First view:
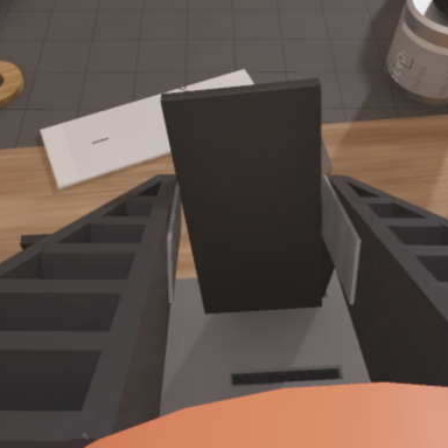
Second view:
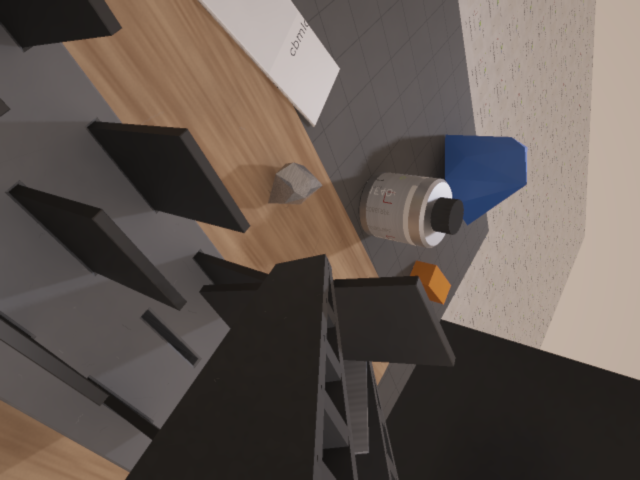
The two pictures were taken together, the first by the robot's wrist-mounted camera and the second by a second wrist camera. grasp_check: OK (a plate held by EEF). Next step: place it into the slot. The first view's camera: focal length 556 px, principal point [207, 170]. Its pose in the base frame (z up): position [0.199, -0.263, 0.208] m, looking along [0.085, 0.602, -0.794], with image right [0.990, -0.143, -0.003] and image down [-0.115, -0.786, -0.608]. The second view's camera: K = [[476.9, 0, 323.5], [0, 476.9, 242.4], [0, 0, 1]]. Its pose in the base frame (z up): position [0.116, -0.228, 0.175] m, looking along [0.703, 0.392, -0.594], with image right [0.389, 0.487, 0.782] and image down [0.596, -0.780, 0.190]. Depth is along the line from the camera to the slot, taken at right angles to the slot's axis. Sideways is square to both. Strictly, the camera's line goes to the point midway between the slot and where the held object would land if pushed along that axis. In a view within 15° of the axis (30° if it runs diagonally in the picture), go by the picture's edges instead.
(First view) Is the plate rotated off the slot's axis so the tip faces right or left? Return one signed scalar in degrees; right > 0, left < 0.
11
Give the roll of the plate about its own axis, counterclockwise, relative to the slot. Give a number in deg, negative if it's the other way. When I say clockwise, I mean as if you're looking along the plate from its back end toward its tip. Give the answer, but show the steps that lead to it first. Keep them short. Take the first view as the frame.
Across its tip, its midline runs from [205, 310] to [321, 303]
Matched to the slot, that would run from [205, 313] to [320, 300]
So it's rolled about 3° clockwise
So: -3
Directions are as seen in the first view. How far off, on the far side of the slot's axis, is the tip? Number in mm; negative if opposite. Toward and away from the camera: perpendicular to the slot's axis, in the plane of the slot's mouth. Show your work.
The first view: tip at [262, 306], slot at [286, 375]
The second view: tip at [228, 321], slot at [173, 339]
Let g be the gap along the axis, d the offset away from the first view's camera, and s the offset to the right in the first view
s ≈ -10.8 mm
In the first view it looks 13.8 mm out along the axis: 0.32 g + 0.94 d + 0.09 s = 13.8
In the second view it looks 11.8 mm out along the axis: 0.66 g + 0.41 d + 0.63 s = 11.8
Solving: g = 23.4 mm, d = 7.8 mm
So: 7.8
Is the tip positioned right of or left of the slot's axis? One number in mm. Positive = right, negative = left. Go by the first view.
-10.8
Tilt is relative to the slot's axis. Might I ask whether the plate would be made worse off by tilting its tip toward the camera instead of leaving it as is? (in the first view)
Yes
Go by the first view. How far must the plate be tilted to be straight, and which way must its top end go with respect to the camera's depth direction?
12 degrees, top end toward the camera
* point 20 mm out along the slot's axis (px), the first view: [294, 351]
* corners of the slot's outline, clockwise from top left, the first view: [231, 373], [338, 367], [341, 378], [232, 384]
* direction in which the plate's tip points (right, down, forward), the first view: [0.13, 0.78, 0.61]
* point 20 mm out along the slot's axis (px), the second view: [210, 359]
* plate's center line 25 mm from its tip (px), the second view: [294, 322]
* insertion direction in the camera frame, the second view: [-0.78, -0.19, 0.59]
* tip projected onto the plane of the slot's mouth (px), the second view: [182, 301]
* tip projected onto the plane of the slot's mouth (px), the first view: [256, 339]
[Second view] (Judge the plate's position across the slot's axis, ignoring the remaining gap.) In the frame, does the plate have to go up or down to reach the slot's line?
It has to go down in the frame.
